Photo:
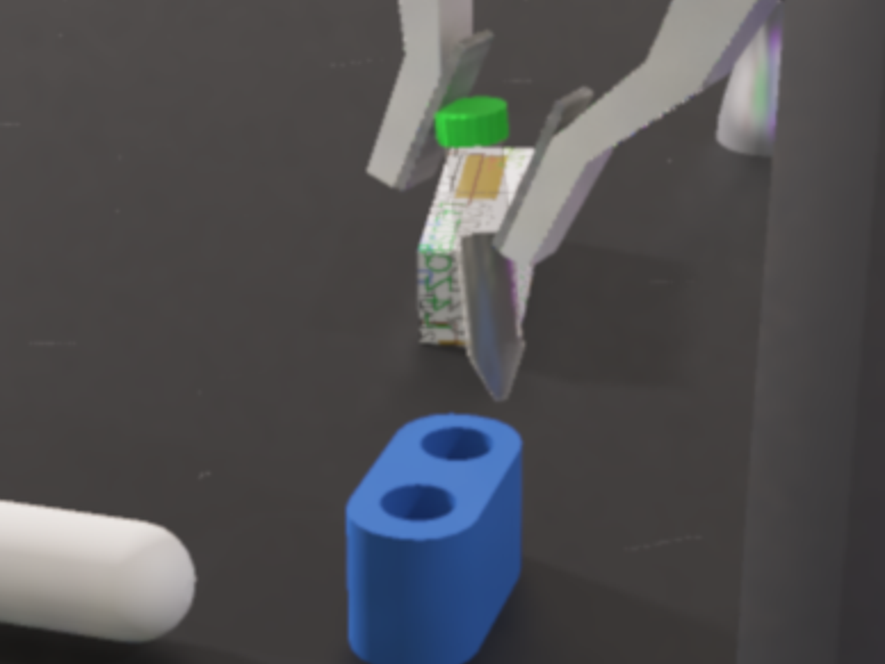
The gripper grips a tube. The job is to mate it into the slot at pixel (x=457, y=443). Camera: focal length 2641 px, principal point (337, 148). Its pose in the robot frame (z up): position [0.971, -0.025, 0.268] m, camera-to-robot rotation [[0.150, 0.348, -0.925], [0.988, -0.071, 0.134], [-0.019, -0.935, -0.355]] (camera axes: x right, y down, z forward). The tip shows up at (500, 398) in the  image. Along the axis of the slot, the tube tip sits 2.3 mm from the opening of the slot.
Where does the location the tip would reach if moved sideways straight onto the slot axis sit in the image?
(457, 433)

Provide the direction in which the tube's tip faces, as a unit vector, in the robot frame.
[0.08, 0.08, -0.99]

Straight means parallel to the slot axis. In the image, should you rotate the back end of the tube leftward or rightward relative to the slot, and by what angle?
Rightward, 6°

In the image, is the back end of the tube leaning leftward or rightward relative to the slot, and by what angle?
Leftward, 6°

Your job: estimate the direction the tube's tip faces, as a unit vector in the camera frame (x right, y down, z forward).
[0.11, 0.95, 0.29]

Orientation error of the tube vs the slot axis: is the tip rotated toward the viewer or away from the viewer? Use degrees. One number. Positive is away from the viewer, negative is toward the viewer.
-4

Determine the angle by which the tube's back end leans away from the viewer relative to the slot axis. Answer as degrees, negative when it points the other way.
+4

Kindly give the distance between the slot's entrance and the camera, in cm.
52.4 cm

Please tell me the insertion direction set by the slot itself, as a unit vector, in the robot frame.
[0.00, 0.00, -1.00]

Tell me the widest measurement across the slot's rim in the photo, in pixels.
74 px

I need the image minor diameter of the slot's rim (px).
34 px

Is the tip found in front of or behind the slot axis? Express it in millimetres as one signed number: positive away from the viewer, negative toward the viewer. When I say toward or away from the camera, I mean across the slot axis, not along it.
+15.7

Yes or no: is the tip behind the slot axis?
yes

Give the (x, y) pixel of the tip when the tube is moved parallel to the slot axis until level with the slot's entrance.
(500, 408)

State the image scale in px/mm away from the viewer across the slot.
2.3

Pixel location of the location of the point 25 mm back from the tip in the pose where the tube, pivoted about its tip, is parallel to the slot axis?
(500, 284)
